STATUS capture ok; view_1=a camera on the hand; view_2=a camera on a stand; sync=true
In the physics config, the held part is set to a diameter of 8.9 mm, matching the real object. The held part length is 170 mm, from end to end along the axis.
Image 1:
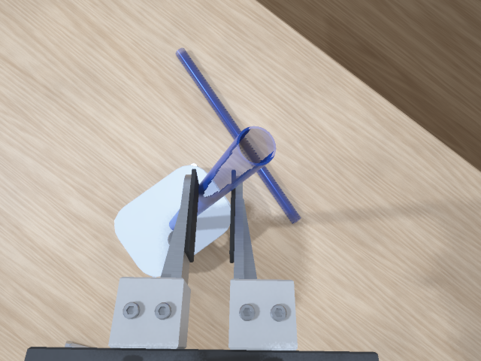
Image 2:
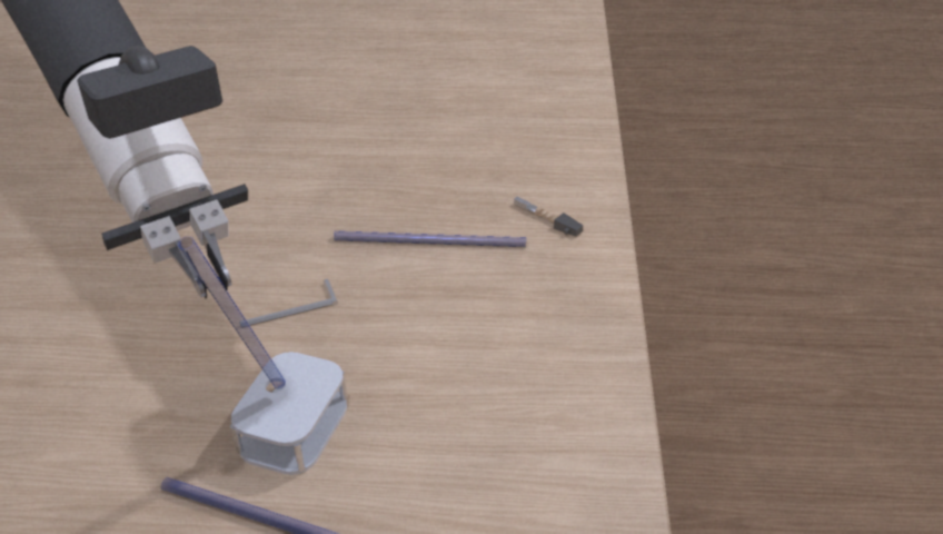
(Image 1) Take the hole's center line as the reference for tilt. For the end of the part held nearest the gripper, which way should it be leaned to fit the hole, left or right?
left
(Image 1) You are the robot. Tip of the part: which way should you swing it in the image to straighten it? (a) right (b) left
a
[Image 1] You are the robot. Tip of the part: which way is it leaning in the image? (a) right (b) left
b
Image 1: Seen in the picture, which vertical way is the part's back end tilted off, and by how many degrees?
Up, 10°
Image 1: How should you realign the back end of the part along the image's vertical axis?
Tilt it down
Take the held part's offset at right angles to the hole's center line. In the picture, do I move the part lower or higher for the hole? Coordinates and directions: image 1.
Move it lower in the picture.
